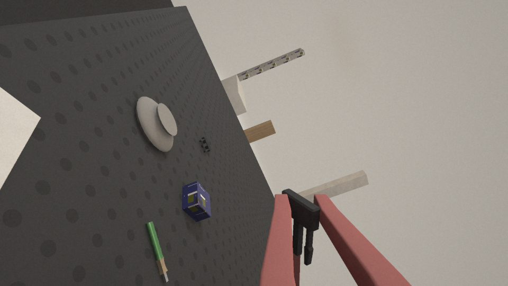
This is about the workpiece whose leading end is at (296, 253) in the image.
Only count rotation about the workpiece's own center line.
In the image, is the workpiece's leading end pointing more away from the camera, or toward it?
away

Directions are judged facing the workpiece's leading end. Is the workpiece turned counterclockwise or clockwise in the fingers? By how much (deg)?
clockwise, 30.7°
